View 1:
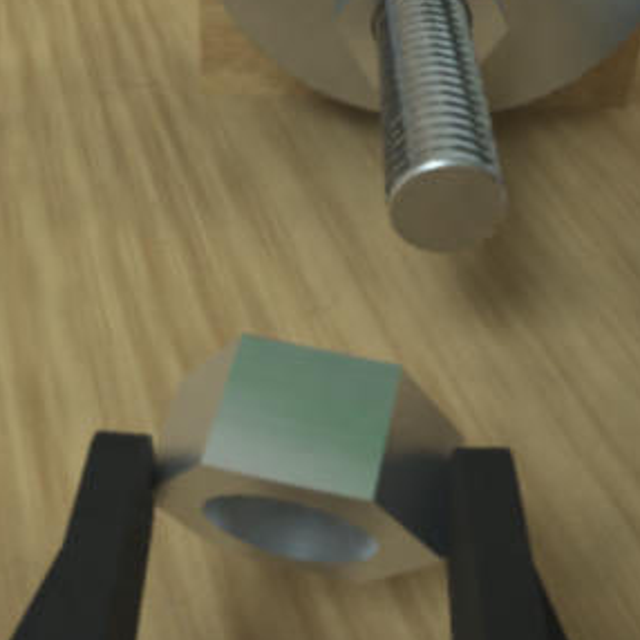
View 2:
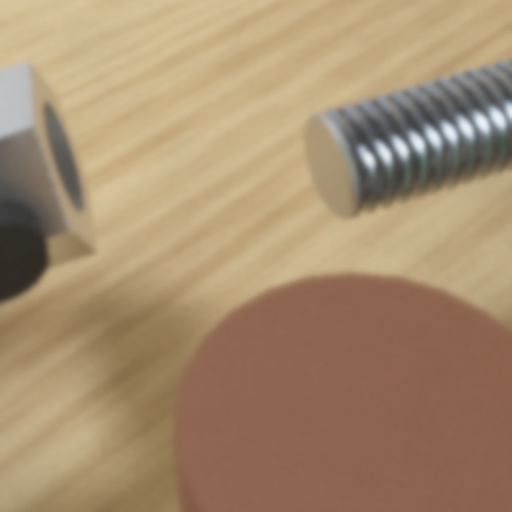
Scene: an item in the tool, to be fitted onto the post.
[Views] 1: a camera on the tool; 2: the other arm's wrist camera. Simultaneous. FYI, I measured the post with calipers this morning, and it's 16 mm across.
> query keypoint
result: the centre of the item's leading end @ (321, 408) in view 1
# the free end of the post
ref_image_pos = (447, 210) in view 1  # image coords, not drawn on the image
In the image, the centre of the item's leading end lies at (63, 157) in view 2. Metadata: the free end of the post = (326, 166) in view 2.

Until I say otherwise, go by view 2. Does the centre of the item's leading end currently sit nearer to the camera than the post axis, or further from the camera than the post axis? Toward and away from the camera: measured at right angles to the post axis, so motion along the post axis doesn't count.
further
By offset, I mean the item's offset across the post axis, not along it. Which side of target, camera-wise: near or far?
Far.
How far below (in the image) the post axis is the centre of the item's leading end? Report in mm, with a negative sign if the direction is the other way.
-11
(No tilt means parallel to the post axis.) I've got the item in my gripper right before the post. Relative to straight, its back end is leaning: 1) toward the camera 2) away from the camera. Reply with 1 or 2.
2
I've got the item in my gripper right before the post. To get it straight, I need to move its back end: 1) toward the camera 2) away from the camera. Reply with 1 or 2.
1
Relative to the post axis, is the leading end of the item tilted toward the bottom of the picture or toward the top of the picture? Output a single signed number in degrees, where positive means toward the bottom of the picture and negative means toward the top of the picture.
-2.9
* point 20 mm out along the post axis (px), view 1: (461, 322)
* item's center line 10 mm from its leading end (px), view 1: (297, 497)
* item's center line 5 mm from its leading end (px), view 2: (31, 168)
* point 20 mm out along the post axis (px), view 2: (193, 204)
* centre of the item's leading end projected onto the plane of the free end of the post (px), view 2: (279, 99)
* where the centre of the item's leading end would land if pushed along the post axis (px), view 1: (326, 200)
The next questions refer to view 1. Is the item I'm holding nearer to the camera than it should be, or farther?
It's nearer than it should be.
